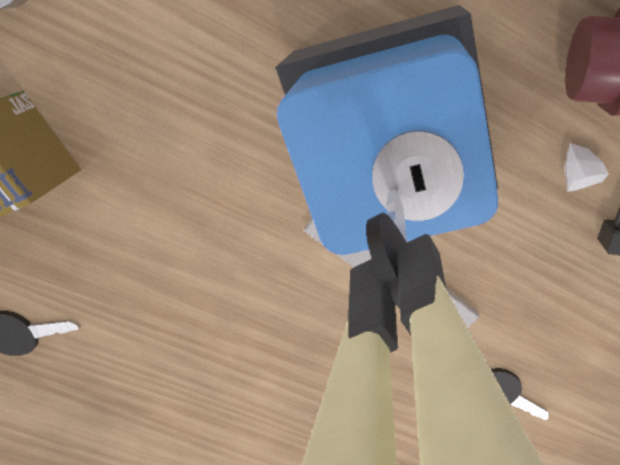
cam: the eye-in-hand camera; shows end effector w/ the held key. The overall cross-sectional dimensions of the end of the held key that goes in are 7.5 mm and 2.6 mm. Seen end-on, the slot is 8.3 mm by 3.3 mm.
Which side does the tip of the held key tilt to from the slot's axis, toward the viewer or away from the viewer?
Toward

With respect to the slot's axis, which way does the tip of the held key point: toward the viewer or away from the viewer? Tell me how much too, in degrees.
Toward, 7 degrees

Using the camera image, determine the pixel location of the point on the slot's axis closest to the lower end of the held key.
(418, 180)

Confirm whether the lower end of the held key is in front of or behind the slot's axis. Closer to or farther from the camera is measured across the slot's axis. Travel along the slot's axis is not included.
Behind

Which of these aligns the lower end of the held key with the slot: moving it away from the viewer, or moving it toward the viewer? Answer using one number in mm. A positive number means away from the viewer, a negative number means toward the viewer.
-4

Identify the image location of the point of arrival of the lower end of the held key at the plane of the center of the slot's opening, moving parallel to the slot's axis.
(393, 191)

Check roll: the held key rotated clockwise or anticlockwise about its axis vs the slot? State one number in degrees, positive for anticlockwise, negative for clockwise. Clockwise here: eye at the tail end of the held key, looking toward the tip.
+14

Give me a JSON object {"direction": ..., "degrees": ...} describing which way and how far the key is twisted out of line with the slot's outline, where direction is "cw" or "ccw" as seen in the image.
{"direction": "ccw", "degrees": 14}

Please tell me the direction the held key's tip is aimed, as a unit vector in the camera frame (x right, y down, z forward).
[-0.05, -0.63, 0.77]

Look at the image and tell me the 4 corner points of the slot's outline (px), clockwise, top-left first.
(409, 166), (420, 163), (426, 190), (415, 192)

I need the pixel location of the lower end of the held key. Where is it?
(393, 194)

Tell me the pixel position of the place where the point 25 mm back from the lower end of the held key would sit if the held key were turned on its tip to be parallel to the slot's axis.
(392, 229)

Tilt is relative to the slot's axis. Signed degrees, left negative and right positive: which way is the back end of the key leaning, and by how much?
+2°

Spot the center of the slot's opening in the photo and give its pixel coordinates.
(417, 178)

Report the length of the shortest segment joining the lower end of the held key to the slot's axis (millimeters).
8 mm
